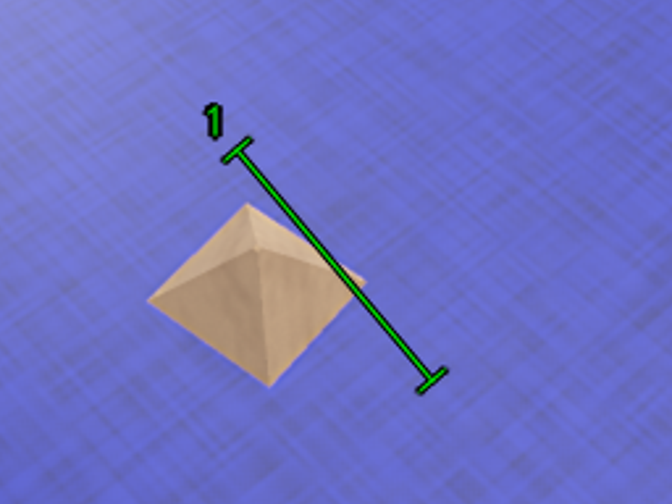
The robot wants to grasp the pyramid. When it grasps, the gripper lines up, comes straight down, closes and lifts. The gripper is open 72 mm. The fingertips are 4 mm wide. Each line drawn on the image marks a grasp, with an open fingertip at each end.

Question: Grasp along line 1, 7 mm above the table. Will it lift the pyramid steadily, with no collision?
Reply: No
